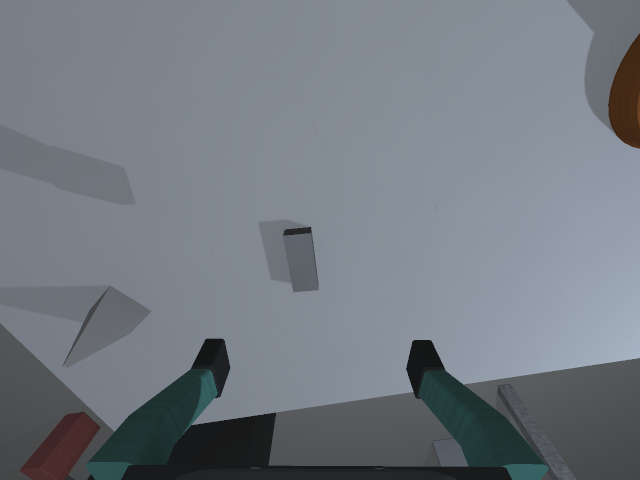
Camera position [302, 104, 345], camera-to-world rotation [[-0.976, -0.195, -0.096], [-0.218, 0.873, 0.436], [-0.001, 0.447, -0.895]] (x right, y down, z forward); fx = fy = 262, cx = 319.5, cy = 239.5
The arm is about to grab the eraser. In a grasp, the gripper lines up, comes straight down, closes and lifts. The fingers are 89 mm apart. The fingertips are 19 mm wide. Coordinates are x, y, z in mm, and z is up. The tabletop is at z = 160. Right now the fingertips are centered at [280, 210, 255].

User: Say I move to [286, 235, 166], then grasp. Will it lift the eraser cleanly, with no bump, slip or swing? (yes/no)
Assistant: yes

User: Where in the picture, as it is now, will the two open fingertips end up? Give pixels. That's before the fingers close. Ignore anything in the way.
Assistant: [251, 283] and [358, 284]
